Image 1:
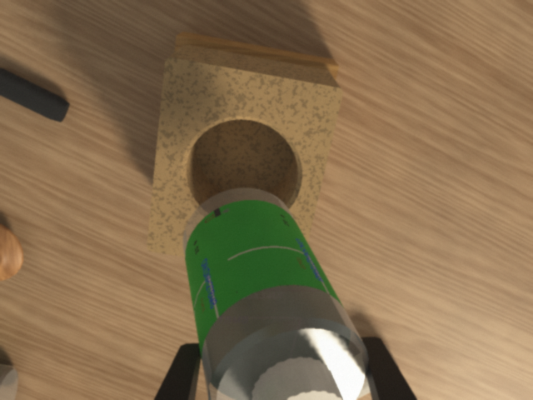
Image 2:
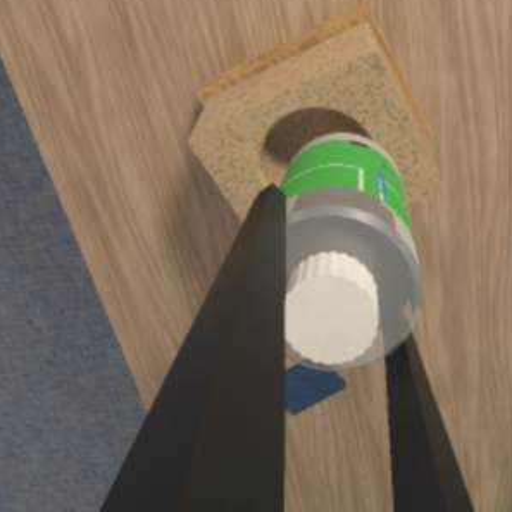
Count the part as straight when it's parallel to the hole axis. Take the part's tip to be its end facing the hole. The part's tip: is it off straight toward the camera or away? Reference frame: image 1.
Toward, by 3°.
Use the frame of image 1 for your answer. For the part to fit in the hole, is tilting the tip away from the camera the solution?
Yes
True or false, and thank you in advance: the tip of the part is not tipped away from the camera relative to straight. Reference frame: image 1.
True
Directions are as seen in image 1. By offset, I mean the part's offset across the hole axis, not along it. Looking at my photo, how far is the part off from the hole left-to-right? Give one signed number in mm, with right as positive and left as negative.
+1.8 mm
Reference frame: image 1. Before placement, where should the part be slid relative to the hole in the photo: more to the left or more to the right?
It should be slid more to the left.
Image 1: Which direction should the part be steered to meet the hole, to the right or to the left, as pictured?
It should be steered to the left.
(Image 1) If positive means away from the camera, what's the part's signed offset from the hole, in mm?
+13.6 mm
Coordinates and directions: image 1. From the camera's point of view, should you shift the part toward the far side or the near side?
The near side
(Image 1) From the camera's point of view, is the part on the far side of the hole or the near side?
The far side
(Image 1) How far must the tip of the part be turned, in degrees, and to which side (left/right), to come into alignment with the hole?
13 degrees, right
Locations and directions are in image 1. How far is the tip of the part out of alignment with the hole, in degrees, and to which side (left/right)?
13 degrees, left
